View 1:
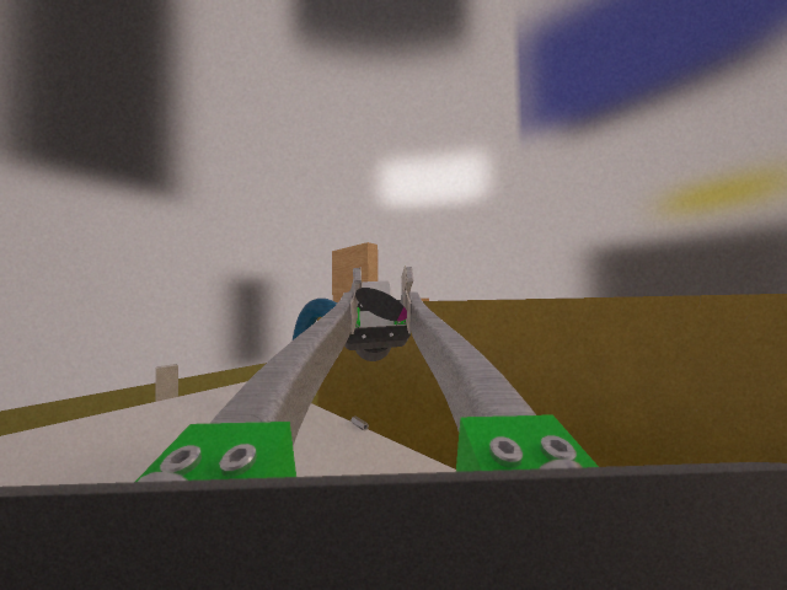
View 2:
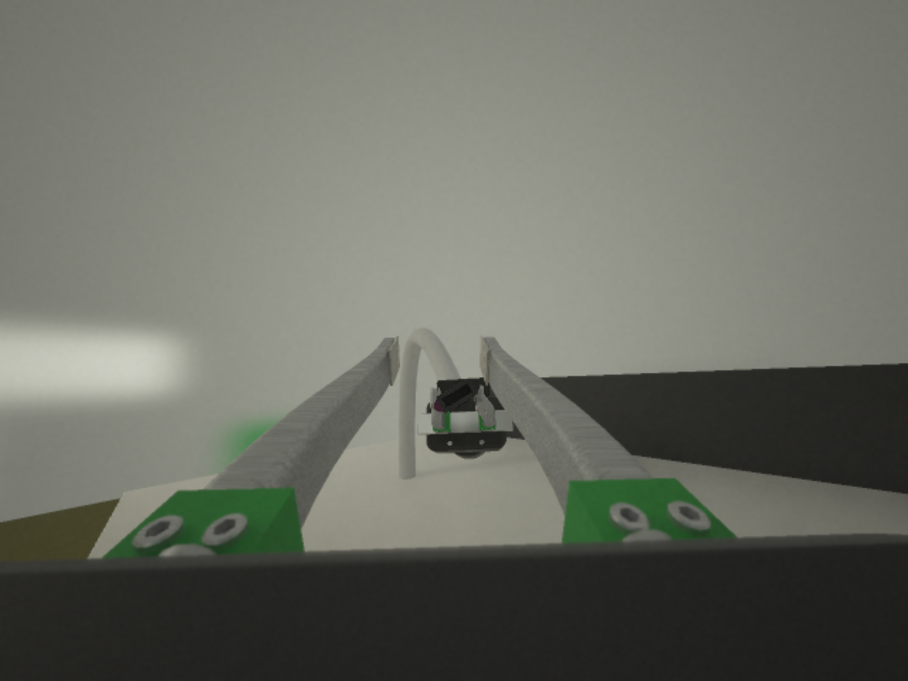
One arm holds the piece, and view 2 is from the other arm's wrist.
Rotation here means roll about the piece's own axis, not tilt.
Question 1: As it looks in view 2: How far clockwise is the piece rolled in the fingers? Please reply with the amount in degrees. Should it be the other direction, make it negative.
-27
